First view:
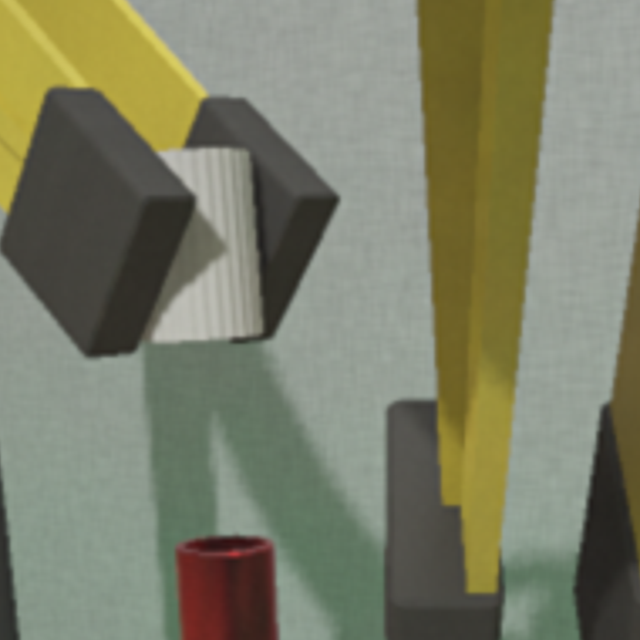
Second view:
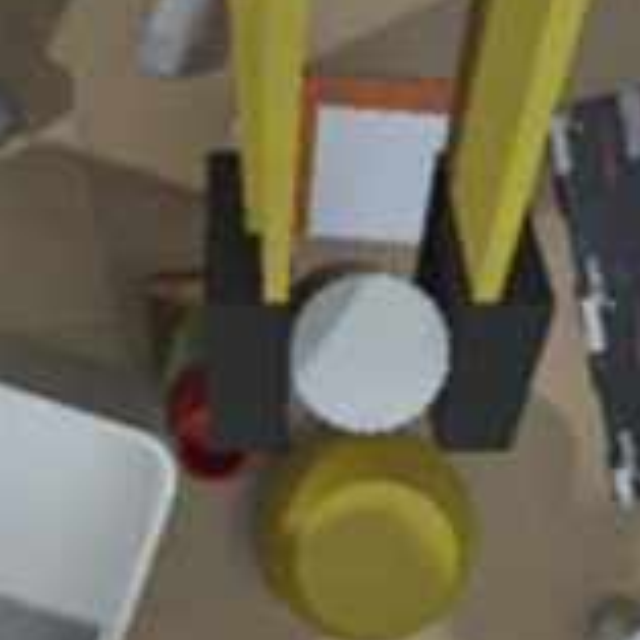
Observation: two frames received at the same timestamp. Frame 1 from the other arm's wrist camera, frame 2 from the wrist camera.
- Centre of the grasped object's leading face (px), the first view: (201, 337)
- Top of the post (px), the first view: (224, 543)
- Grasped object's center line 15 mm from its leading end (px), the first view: (192, 229)
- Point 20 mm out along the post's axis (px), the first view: (216, 387)
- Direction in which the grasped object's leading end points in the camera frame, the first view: [0.06, 0.96, 0.26]
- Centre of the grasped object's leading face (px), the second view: (344, 326)
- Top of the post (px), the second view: (214, 444)
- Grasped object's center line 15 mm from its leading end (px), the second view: (358, 341)
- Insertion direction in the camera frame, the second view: [-0.02, -0.15, 0.99]
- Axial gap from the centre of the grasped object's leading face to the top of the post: 0.0249 m
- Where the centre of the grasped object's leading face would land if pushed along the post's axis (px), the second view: (324, 303)
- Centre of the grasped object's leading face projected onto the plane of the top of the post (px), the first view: (211, 508)
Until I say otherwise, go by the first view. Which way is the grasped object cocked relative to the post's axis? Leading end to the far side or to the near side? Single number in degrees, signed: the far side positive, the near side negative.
0
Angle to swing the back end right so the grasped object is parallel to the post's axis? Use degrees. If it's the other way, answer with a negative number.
2
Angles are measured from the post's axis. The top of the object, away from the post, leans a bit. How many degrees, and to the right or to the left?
2° to the left
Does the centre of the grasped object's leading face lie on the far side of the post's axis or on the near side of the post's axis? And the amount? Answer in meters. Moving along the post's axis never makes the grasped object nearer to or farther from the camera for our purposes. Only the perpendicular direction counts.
Far side, 0.0283 m
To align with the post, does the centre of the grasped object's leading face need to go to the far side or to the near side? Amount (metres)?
Near side, 0.0283 m
